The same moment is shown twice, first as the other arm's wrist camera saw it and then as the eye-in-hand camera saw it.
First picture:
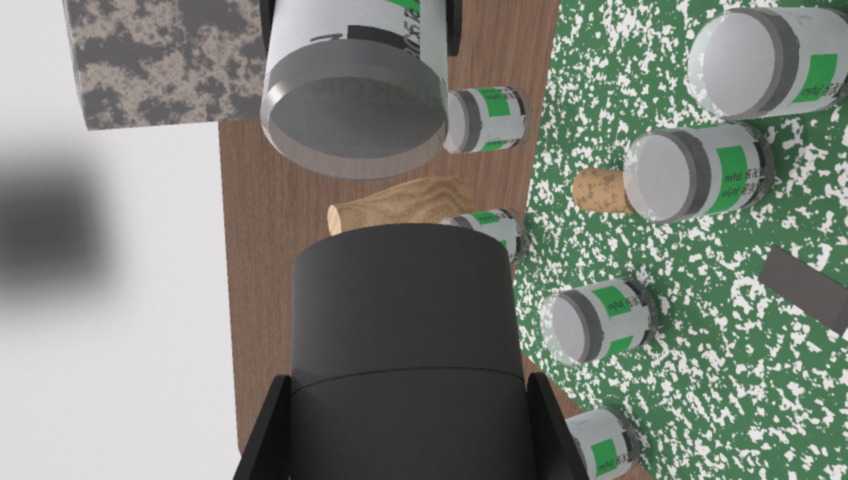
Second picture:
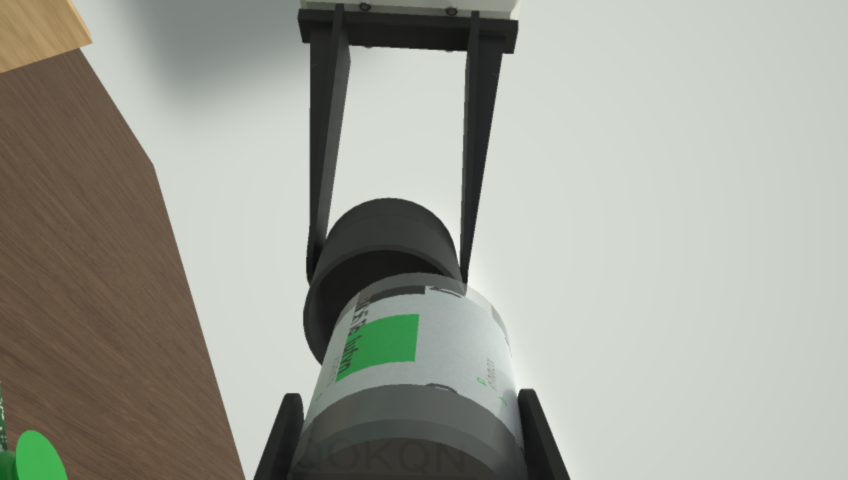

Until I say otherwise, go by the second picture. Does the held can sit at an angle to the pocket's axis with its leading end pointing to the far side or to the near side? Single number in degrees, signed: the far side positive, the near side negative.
-4.4
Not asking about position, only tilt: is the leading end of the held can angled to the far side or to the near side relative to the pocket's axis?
near side
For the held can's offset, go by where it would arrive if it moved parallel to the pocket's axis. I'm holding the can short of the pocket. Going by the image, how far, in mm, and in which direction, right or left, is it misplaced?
9 mm, right
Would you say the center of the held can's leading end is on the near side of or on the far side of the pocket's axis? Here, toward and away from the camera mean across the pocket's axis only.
near side
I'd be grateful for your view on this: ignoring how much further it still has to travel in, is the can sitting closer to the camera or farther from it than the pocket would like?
closer
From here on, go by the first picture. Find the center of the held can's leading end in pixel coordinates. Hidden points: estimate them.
[355, 134]
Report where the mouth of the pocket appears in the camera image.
[401, 268]
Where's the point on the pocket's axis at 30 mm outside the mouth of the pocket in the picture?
[395, 153]
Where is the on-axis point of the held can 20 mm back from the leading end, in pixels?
[358, 68]
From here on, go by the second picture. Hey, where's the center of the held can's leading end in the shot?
[420, 348]
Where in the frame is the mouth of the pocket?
[386, 322]
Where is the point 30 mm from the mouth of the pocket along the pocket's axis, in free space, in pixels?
[382, 375]
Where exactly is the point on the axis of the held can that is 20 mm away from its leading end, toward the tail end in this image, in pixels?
[416, 398]
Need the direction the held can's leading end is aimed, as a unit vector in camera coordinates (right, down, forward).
[0.04, -0.40, 0.92]
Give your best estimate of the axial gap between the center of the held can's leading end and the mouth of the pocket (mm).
31 mm
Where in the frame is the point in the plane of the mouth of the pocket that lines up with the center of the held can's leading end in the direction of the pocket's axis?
[418, 297]
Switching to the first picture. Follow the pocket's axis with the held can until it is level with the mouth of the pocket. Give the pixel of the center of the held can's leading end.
[358, 256]
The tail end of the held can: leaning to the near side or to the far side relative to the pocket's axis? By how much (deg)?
far side, 4.4 deg
